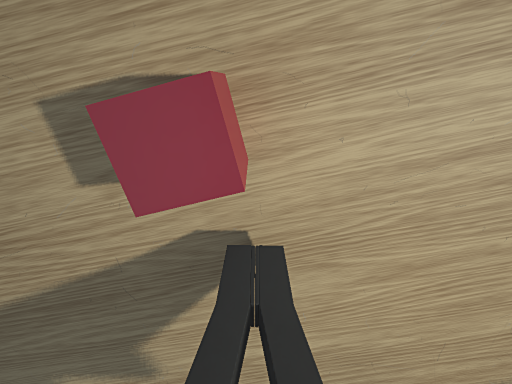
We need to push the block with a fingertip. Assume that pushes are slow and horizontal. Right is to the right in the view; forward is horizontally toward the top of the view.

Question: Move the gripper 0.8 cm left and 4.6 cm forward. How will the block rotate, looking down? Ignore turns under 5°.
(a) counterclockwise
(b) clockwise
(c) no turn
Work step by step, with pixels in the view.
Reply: The push goes from (255, 259) to (232, 152).
In the view, it goes mostly up.
The center of mass is at (184, 138). Projected to the push's height, it's at (188, 135).
The push's line passes right of the center of mass.
Pushing up, right of the center of mass, turns it counterclockwise.
Answer: a

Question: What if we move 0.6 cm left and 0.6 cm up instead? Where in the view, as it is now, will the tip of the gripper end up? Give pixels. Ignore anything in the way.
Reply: (239, 267)

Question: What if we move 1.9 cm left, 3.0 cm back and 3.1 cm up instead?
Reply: (202, 381)

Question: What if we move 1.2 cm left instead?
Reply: (227, 259)
